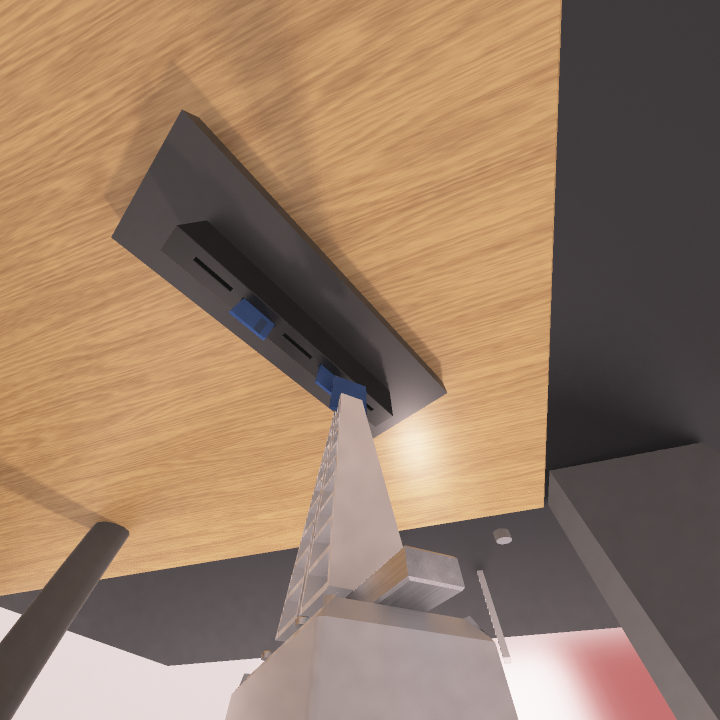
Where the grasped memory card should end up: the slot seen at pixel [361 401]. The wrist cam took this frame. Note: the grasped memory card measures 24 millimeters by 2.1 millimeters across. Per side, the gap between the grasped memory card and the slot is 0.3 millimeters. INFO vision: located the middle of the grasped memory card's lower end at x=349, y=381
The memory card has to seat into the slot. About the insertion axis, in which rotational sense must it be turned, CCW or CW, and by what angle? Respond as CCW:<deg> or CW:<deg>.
CW:23.0
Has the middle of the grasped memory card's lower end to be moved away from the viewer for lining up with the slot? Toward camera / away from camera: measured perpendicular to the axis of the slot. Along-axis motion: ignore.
yes
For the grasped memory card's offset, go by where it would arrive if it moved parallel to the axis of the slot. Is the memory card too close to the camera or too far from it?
Too close
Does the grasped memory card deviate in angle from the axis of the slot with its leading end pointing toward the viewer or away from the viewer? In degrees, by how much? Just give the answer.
0.1 degrees toward
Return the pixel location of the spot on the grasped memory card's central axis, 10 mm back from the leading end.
x=349, y=390
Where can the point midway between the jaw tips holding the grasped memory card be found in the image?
x=349, y=400
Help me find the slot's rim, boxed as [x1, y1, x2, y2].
[349, 391, 373, 411]
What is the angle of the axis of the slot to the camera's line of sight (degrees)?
40.6
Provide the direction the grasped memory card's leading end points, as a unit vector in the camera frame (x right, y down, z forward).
[0.00, -0.53, 0.85]
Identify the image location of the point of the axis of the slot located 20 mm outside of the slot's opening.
x=361, y=420
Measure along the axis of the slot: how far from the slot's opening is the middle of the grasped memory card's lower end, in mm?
7.8 mm
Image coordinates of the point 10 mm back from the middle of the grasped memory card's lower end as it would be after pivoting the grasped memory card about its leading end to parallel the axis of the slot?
x=349, y=390
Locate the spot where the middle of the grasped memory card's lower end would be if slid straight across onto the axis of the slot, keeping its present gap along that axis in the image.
x=361, y=408
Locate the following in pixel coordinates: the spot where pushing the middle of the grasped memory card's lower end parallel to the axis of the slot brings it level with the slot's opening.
x=350, y=375
